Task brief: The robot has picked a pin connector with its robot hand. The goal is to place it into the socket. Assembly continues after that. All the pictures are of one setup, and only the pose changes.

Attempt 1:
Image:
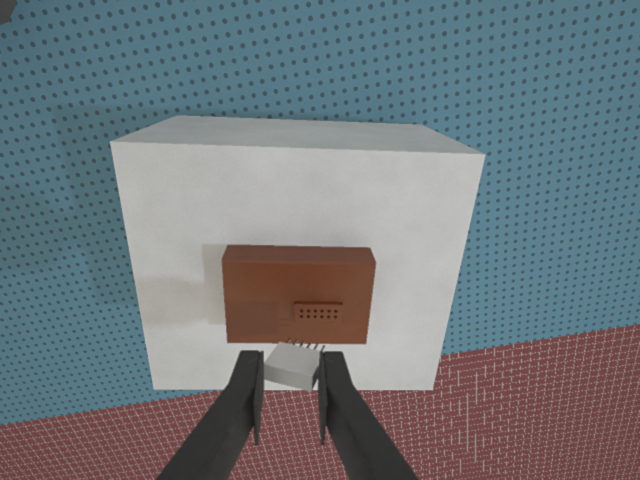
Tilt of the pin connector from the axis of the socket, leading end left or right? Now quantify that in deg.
18.5 degrees right
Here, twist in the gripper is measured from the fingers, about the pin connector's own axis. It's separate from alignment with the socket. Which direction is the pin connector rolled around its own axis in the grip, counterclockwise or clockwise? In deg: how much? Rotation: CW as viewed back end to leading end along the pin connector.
1.5 degrees clockwise
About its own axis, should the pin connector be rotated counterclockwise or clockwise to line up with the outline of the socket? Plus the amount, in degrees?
0.1 degrees counterclockwise
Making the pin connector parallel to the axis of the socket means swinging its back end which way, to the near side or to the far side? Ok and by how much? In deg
10.2 degrees to the far side
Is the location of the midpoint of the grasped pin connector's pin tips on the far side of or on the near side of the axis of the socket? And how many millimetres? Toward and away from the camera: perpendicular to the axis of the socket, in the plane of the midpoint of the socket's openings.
7 mm to the far side
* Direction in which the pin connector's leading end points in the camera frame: [0.29, -0.25, 0.92]

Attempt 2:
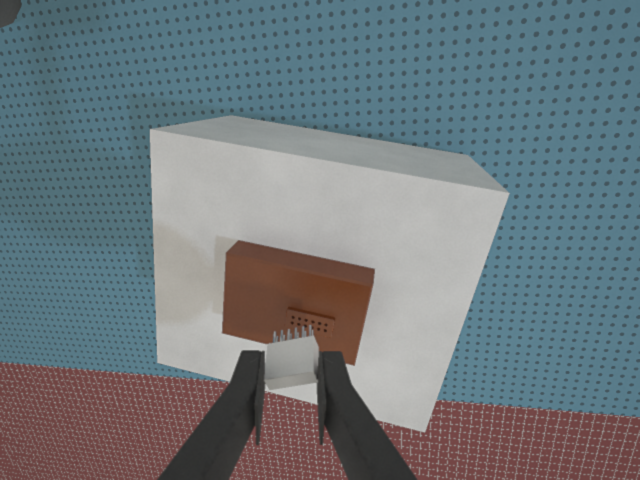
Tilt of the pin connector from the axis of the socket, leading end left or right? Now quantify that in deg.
14.7 degrees left
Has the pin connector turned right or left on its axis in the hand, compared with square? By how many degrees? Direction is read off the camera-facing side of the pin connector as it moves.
18.2 degrees left
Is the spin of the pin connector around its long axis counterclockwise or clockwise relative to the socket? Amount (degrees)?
21.9 degrees counterclockwise
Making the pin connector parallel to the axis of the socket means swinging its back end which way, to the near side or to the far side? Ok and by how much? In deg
10.2 degrees to the near side
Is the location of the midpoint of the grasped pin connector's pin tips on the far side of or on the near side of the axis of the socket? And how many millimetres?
3 mm to the near side
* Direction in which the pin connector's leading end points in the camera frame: [0.00, -0.59, 0.81]

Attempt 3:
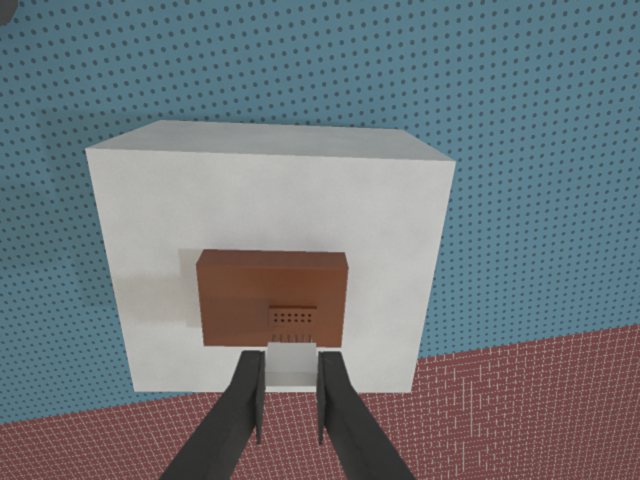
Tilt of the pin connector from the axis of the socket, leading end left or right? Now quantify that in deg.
0.0 degrees
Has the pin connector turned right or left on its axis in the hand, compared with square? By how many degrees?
0.0 degrees
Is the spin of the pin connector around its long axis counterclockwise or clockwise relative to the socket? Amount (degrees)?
0.0 degrees
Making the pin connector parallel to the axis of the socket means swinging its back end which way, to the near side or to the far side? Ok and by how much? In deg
0.0 degrees
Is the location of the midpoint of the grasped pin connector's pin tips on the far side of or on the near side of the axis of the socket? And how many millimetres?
0 mm
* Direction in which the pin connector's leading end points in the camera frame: [-0.04, -0.41, 0.91]

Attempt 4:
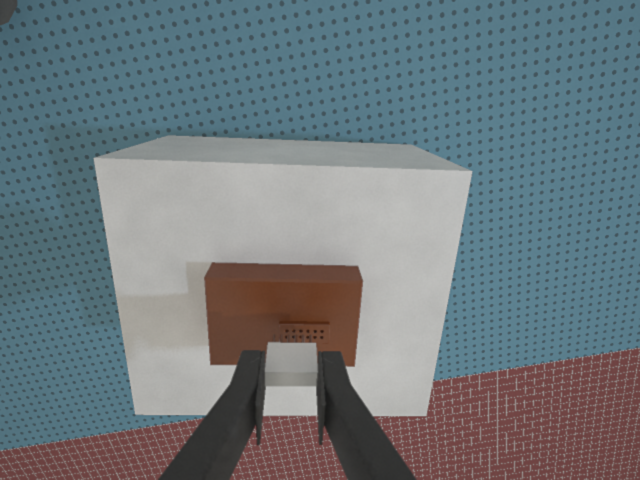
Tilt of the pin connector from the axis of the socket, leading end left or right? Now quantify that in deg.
0.2 degrees left
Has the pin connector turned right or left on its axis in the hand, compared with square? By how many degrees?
0.0 degrees
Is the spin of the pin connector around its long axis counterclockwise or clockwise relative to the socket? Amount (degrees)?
0.0 degrees
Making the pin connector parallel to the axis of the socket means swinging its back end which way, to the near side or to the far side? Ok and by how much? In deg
3.6 degrees to the near side
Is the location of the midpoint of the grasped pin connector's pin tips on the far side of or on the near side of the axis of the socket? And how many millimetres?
1 mm to the near side
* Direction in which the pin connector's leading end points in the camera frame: [-0.04, -0.41, 0.91]
